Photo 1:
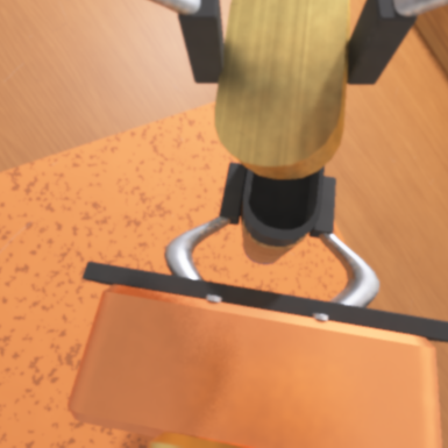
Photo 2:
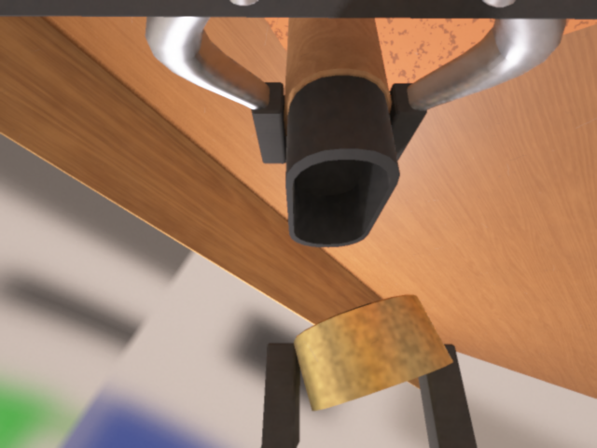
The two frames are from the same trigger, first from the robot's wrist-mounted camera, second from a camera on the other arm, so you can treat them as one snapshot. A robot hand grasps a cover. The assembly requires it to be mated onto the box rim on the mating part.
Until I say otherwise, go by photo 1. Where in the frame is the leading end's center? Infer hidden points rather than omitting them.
[290, 78]
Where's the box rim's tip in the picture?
[286, 162]
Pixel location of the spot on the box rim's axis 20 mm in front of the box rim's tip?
[295, 137]
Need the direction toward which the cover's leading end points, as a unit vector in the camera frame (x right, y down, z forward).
[0.31, 0.24, 0.92]
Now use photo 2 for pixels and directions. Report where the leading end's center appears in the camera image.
[347, 332]
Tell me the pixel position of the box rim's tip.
[333, 213]
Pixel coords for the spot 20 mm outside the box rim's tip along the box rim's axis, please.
[337, 287]
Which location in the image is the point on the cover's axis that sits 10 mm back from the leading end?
[363, 374]
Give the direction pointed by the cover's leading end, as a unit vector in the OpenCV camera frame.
[-0.28, -0.81, 0.52]
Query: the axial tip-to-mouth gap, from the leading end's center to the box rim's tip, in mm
29.2
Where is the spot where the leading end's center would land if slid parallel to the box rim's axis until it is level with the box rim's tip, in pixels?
[341, 232]
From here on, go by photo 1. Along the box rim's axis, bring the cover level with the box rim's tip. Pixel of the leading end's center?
[280, 127]
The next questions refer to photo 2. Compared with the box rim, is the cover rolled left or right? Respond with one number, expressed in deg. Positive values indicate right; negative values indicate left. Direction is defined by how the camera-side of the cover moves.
-1
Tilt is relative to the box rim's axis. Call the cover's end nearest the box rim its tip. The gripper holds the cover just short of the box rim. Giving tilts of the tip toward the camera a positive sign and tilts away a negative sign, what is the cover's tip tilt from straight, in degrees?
-4°
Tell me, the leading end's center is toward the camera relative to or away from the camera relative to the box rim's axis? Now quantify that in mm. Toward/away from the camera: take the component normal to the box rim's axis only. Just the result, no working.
13.0 mm away
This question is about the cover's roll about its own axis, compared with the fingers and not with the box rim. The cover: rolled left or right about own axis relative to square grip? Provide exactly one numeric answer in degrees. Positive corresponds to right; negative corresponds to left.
7
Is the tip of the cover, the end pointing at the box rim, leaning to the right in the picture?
No
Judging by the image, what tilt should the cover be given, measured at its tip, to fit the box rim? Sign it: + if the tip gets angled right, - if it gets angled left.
18°
